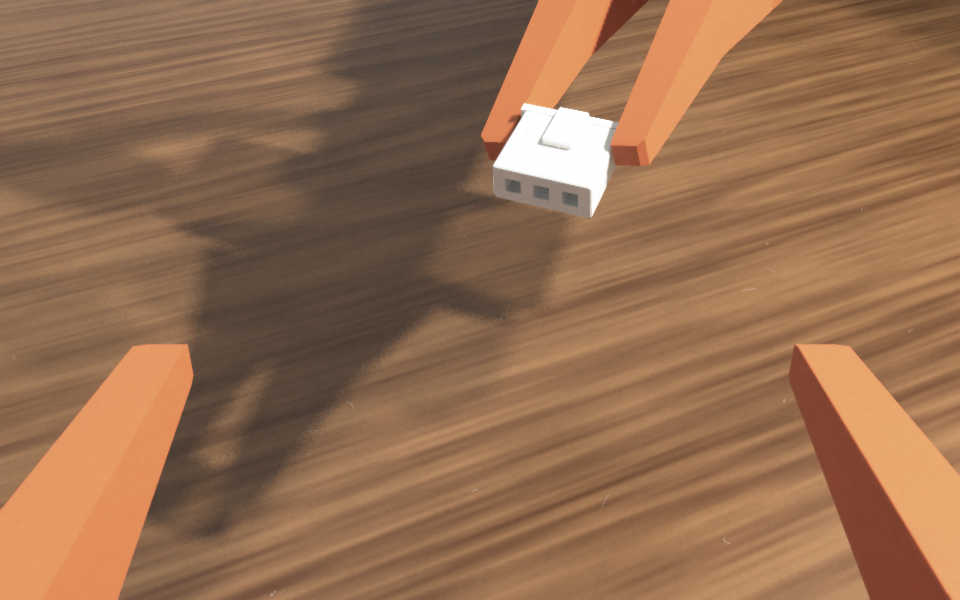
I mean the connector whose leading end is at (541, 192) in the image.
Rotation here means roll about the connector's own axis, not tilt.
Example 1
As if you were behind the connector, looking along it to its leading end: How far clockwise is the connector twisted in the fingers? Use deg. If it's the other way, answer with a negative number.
-13
